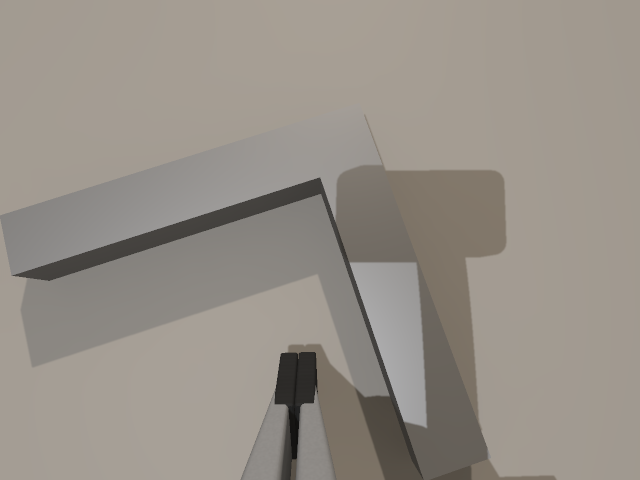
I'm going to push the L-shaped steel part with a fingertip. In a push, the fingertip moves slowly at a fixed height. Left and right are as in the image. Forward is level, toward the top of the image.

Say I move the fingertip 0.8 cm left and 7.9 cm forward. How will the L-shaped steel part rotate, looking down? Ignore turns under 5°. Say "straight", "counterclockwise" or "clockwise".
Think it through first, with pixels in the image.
The push goes from (299, 376) to (278, 154).
In the image, it goes mostly up.
The center of mass is at (282, 243).
The push's line passes through the center of mass.
Pushing up, through the center of mass, slides it with almost no turn.
Answer: straight

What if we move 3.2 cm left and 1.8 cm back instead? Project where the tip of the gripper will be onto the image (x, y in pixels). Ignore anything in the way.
(203, 434)

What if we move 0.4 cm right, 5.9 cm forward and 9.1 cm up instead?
(293, 57)

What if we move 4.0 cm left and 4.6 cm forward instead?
(189, 241)

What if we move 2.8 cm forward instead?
(300, 293)
